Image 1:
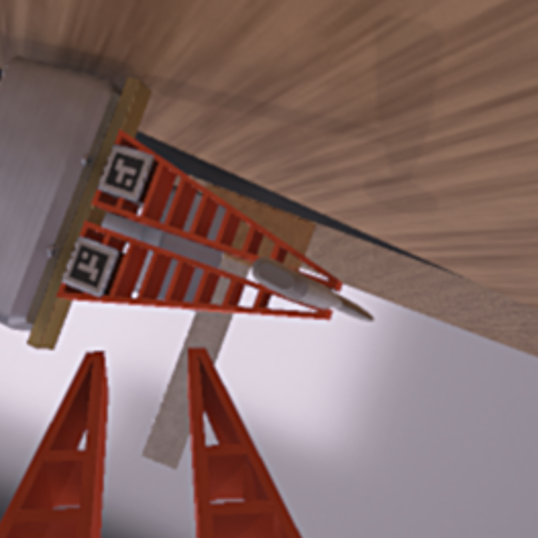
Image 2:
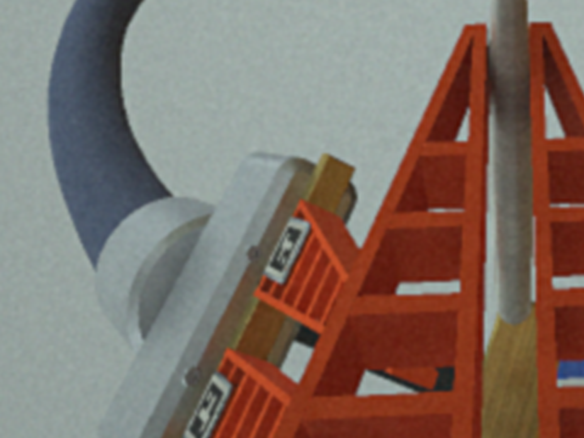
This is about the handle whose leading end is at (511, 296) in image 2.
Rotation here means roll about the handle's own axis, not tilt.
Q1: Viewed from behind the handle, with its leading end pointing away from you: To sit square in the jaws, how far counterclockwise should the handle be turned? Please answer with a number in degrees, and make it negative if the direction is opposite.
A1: -8

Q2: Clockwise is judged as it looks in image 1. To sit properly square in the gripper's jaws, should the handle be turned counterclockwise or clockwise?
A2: counterclockwise

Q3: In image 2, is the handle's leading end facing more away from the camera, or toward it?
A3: away
